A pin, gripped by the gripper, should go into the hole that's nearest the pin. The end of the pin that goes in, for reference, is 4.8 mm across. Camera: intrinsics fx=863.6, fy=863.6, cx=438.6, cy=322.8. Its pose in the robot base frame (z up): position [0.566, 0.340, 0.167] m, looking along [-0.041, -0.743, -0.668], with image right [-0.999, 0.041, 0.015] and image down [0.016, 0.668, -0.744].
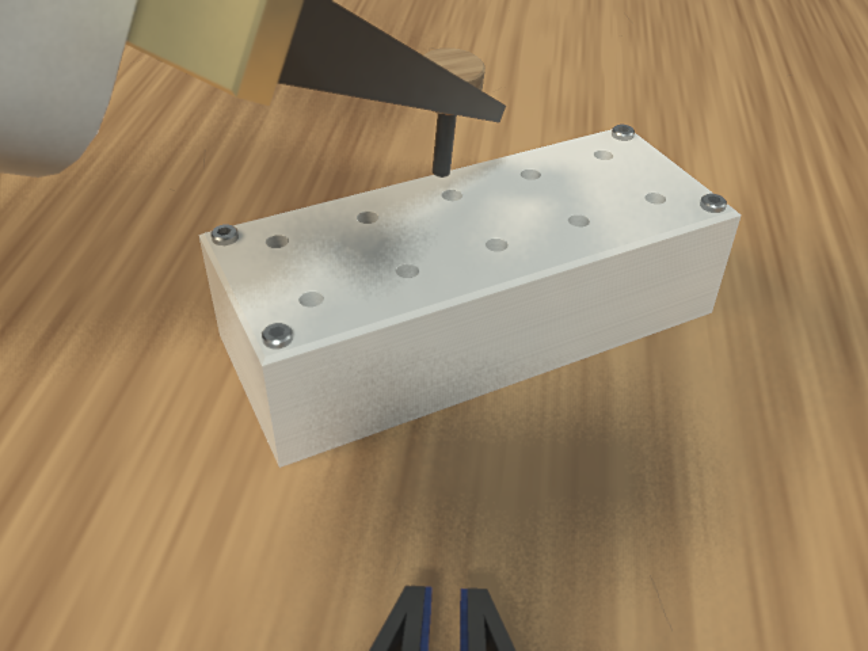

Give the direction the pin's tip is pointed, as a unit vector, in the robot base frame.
[0.07, -0.06, -1.00]

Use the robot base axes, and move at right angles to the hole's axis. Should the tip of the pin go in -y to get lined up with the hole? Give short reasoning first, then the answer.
Move right ≈ 3.1 mm, along [-1.00, 0.06, 0.00]
Move away from the camera ≈ 2.7 mm, along [-0.06, -1.00, 0.00]
y: 3.1 × 0.06 + 2.7 × -1.0 = -2.5 mm
=> Yes

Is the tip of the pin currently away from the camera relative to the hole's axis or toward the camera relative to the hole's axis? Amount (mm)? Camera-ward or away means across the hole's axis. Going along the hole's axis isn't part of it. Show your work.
Tip at (441, 171), hole at (452, 194)
Gap along the axis ≈ 8.9 mm
Pushed straight in, it lands at (440, 200)
Its miss has a component of 5.6 px toward the camera
Scale that way ≈ 2.07 px/mm
Offset = 5.6 / 2.07 = 2.7 mm
=> Toward, 2.7 mm

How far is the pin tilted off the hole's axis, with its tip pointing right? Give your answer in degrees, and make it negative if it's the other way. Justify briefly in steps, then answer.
Tip at (441, 171)
30 mm back along its center line: (452, 67)
If it were straight, that would be at (443, 63)
The difference has a component of 9.0 px right
At about 4.2 px/mm, that's 9.0 / 4.2 = 2.1 mm
Its rear end leans asin(2.1 / 30) = 4° that way, so its tip points left
=> -4

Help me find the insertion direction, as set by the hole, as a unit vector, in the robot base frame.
[0.00, 0.00, -1.00]

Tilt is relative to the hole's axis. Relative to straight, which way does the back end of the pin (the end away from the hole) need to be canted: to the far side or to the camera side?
Far side

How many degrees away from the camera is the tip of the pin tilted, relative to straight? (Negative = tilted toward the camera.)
3°

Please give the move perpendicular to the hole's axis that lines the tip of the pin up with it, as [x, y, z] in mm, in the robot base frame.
[-3.2, -2.5, 0.0]

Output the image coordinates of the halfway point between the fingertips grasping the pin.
(461, 97)

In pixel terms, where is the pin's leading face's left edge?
(431, 171)

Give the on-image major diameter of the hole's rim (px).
21 px

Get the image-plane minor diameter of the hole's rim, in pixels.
11 px

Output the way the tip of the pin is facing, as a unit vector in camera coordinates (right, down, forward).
[-0.09, 0.70, 0.71]

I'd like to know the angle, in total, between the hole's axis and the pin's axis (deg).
5°
